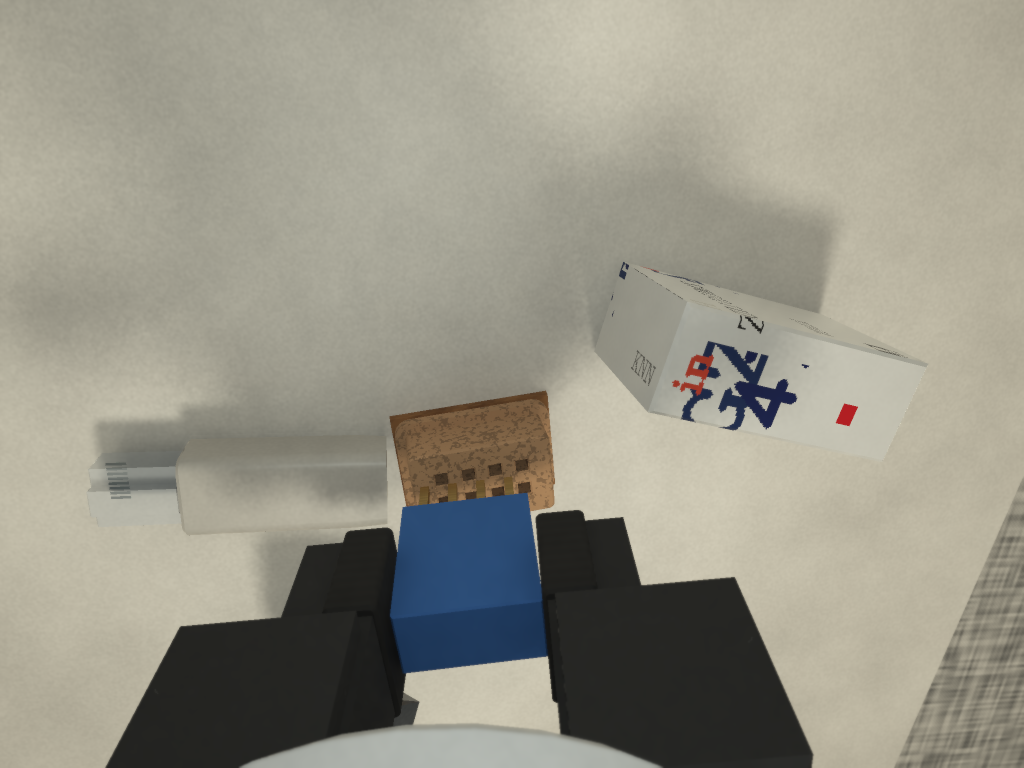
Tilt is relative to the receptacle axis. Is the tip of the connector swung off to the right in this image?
Yes.
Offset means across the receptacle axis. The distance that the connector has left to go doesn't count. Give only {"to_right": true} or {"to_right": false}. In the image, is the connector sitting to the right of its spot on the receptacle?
{"to_right": false}
